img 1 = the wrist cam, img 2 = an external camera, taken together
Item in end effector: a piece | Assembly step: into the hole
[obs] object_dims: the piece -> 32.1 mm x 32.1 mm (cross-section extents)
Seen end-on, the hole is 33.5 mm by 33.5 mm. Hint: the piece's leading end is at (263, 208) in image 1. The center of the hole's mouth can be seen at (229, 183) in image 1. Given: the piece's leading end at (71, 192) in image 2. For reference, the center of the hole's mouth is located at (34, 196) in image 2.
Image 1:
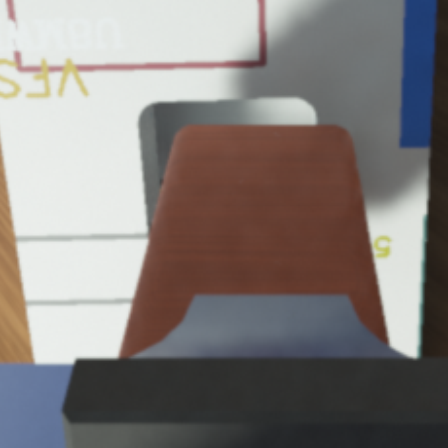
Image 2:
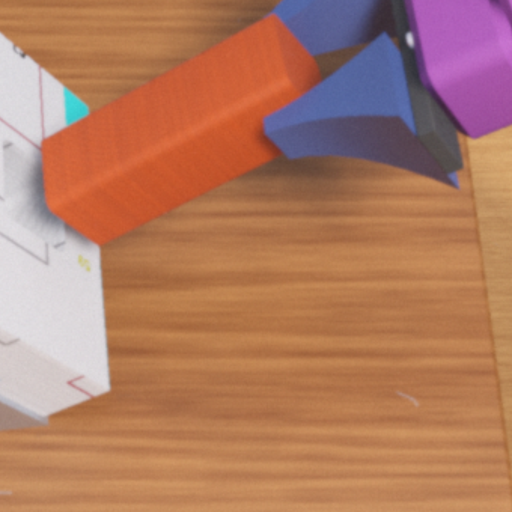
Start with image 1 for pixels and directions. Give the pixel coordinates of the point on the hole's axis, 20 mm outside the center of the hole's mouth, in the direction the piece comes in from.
(225, 228)
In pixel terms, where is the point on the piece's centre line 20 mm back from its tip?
(262, 253)
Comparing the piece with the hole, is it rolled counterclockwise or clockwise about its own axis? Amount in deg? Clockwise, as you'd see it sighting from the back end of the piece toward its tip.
1 degree clockwise
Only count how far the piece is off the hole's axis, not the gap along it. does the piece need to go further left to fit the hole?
yes
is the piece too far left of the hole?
no
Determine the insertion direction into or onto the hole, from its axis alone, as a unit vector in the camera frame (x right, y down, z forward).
[0.00, -0.49, 0.87]
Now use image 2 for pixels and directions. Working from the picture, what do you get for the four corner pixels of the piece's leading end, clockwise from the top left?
(40, 135), (95, 179), (103, 249), (46, 208)
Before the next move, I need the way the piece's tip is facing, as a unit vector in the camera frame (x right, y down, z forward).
[-0.85, 0.41, 0.33]
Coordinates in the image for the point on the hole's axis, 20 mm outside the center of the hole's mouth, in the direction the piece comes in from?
(80, 173)
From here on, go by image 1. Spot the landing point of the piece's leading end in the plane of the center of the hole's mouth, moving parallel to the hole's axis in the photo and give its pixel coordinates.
(264, 183)
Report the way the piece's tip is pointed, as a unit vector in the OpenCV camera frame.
[0.01, -0.45, 0.90]
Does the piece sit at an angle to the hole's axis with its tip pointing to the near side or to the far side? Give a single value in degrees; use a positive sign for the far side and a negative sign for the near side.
3
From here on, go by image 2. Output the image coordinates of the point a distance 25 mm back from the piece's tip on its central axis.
(130, 162)
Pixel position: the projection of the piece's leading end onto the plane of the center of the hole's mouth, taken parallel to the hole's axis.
(46, 205)
